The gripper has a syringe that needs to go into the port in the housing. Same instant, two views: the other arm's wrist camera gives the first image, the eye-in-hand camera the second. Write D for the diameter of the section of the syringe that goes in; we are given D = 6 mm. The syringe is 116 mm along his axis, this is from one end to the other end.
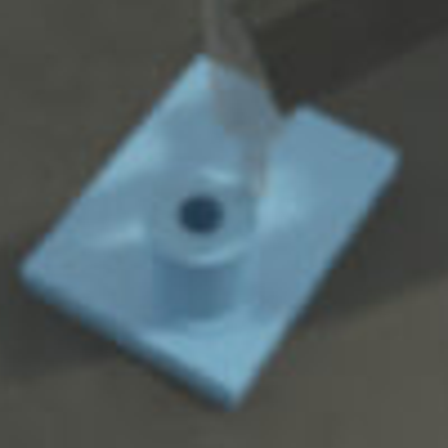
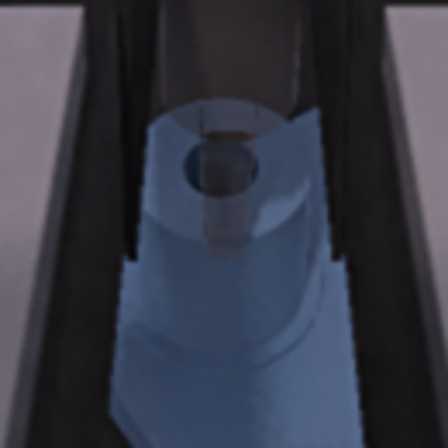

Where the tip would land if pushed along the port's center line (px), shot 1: (254, 193)
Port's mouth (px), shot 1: (201, 214)
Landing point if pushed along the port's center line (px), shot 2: (225, 245)
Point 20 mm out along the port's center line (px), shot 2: (219, 51)
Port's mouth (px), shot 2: (220, 167)
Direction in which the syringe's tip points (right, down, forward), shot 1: [0.03, 0.50, 0.86]
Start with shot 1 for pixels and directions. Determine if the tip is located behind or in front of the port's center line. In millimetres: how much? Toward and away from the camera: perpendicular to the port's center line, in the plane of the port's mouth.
5.1 mm behind
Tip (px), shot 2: (225, 242)
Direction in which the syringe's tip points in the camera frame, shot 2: [-0.02, 0.78, 0.62]
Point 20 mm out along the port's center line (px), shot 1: (200, 151)
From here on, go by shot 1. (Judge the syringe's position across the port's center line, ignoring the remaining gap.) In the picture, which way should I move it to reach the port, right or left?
left
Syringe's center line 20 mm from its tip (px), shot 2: (228, 122)
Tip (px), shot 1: (255, 191)
